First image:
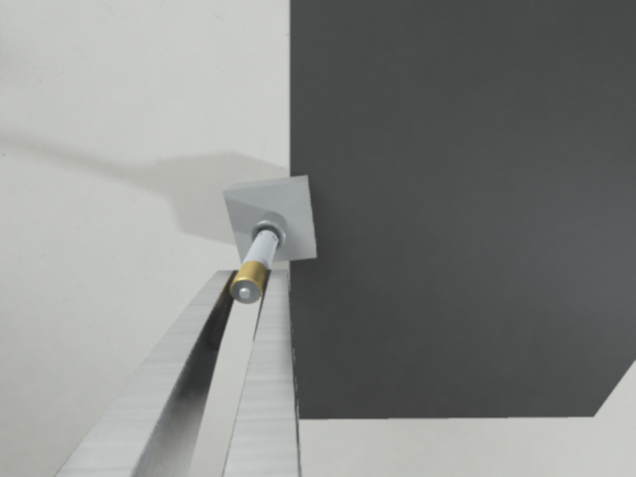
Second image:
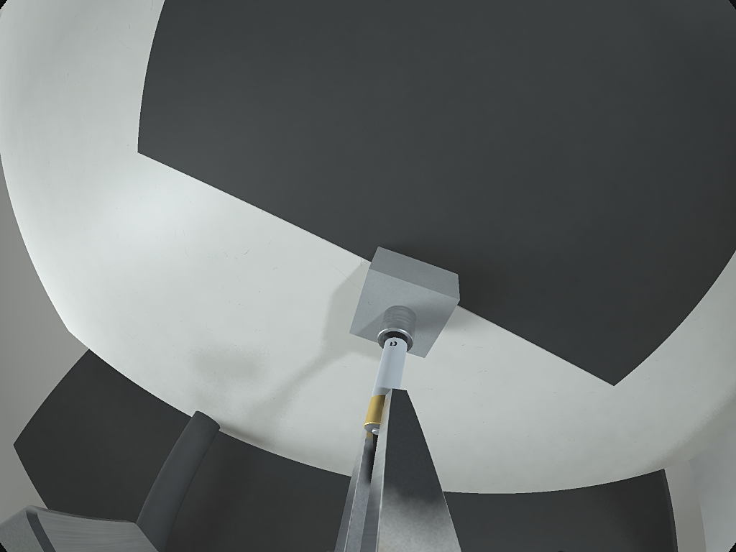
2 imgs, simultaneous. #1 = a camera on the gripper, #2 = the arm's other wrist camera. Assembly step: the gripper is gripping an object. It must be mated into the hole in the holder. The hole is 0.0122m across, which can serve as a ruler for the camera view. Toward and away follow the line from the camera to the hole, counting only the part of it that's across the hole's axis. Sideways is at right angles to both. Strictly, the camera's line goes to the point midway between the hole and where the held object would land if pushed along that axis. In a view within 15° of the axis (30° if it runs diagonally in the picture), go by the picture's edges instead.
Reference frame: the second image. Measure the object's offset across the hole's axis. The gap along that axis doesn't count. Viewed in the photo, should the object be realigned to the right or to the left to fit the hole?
Left
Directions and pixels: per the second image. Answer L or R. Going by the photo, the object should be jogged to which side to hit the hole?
L
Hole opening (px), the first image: (267, 237)
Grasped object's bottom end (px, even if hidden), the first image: (267, 240)
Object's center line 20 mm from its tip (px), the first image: (259, 258)
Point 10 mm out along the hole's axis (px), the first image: (264, 245)
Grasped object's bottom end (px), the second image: (396, 344)
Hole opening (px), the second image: (395, 342)
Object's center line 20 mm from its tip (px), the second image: (388, 379)
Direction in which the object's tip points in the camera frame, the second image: [0.22, -0.54, 0.81]
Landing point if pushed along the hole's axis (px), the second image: (396, 342)
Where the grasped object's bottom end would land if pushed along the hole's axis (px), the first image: (267, 239)
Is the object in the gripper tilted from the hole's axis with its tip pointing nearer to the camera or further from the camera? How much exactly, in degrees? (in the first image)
0°
